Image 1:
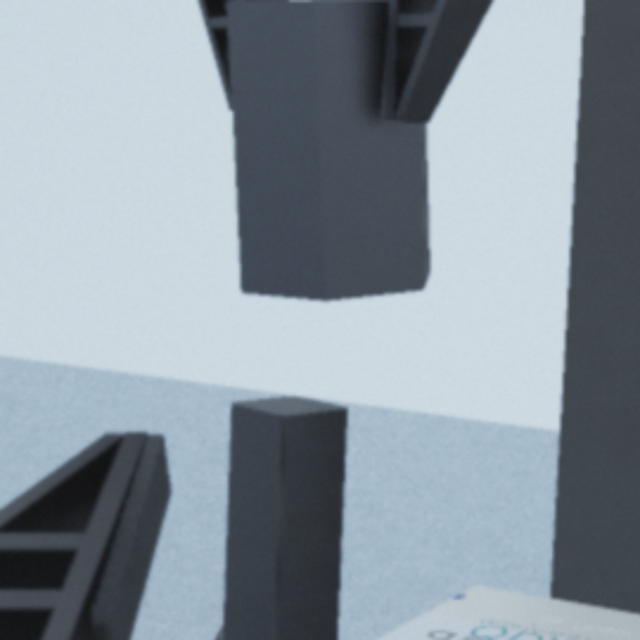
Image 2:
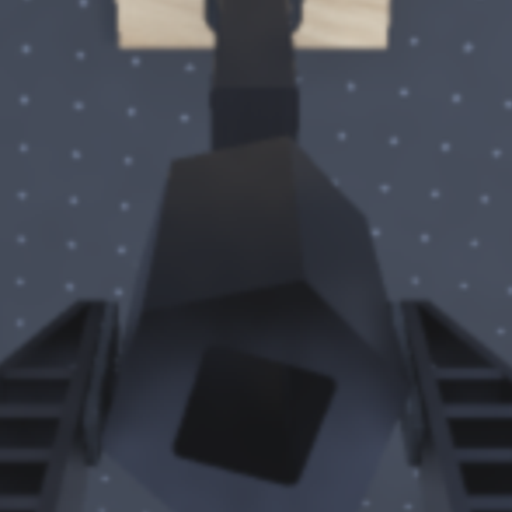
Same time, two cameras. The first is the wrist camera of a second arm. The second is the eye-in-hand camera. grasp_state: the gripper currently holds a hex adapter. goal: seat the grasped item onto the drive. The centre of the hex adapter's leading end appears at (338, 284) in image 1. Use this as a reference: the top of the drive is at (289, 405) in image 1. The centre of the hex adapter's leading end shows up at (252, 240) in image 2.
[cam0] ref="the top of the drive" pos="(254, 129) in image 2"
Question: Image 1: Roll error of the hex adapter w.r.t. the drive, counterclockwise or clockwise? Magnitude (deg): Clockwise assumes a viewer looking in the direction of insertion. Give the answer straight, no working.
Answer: clockwise, 18°
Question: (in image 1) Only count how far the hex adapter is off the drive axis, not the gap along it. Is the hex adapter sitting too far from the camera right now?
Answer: Yes
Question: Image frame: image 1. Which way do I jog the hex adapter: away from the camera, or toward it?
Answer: toward
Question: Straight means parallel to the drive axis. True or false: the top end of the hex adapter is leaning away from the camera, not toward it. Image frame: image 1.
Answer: False
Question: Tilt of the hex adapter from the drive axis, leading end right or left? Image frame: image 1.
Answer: right
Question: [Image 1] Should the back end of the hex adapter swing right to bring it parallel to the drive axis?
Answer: yes
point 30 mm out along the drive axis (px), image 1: (298, 199)
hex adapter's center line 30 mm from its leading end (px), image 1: (331, 80)
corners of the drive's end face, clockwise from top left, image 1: (228, 402), (295, 394), (351, 407), (283, 415)
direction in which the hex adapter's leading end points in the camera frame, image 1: [0.02, 0.99, 0.17]
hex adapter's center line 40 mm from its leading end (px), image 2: (253, 408)
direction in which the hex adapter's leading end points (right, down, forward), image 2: [0.00, -0.37, 0.93]
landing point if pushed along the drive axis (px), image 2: (252, 181)
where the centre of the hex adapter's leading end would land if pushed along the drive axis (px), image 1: (333, 400)
